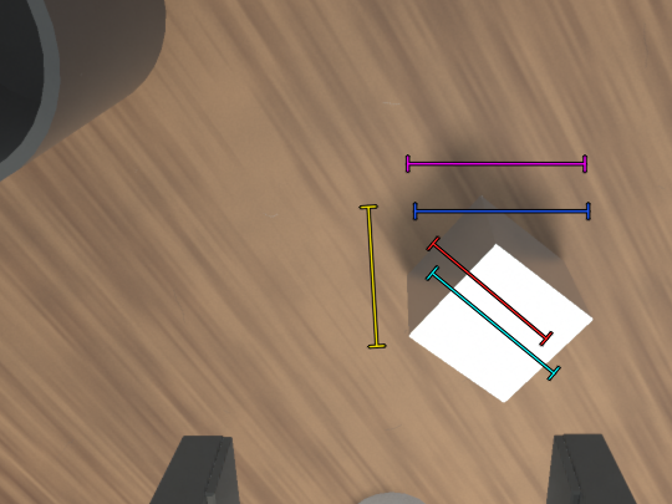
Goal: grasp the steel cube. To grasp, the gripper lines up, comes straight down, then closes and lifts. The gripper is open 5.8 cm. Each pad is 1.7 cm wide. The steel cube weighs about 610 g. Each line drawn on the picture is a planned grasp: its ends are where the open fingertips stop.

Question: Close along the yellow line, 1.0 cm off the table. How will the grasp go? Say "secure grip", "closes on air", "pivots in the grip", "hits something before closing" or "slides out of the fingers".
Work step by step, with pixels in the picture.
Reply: Open fingertips: (368, 206) and (376, 346)
Way in: clear.
Between the pads: nothing. They close 0.4 cm to the side of it.
Answer: closes on air
